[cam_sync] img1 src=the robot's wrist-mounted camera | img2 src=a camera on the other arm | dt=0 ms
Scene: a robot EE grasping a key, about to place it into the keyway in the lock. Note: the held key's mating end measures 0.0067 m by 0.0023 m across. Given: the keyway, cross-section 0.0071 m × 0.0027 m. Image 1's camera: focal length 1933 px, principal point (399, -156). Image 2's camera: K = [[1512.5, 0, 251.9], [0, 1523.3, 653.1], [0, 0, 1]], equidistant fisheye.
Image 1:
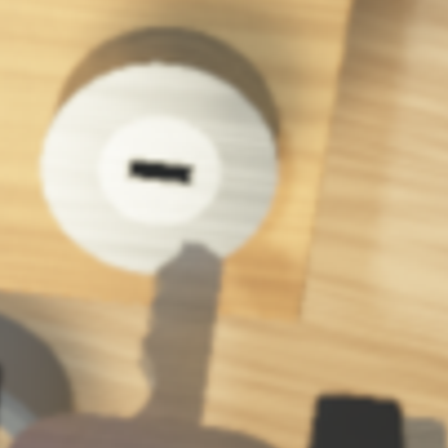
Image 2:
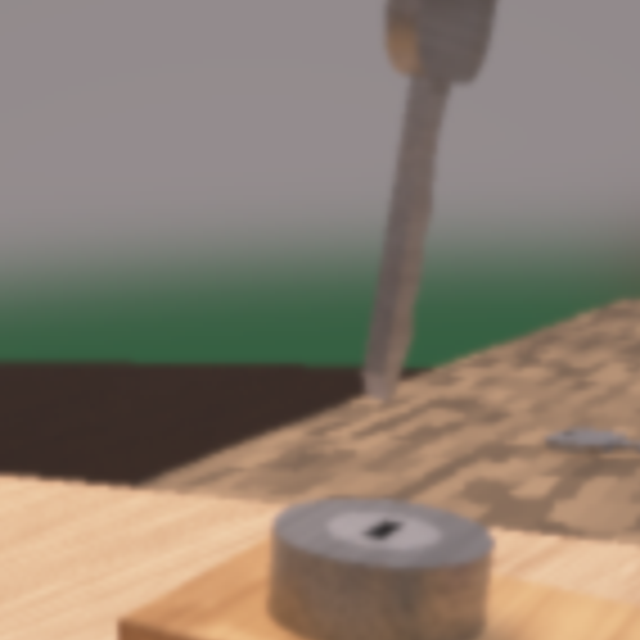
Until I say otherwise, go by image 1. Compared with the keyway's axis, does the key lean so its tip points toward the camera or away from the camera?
Away
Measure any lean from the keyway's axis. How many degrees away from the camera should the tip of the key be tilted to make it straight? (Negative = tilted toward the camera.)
-4°
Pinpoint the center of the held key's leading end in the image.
(191, 252)
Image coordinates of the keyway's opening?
(160, 171)
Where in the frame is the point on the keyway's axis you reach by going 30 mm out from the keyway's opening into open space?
(136, 330)
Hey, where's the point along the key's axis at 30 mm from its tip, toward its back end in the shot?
(162, 415)
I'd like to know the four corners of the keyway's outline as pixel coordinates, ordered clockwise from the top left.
(128, 156), (194, 164), (191, 186), (125, 178)
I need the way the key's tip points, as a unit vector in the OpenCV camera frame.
[-0.02, -0.25, 0.97]
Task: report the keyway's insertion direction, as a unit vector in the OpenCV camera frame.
[-0.05, -0.32, 0.94]
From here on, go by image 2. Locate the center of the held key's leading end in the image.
(380, 398)
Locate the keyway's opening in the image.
(383, 530)
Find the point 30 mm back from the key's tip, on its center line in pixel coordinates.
(427, 113)
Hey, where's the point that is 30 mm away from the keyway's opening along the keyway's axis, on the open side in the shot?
(406, 257)
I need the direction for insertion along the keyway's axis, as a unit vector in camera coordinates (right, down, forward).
[-0.06, 0.93, 0.37]
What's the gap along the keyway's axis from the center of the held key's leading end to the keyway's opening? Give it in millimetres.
15.5 mm
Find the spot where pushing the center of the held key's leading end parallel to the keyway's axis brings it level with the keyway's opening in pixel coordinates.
(368, 539)
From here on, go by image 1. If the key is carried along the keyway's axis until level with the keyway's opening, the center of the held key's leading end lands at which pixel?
(199, 175)
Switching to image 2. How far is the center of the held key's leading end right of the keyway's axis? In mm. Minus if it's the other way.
-1.5
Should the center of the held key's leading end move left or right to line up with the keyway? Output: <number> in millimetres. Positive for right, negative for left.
1.5
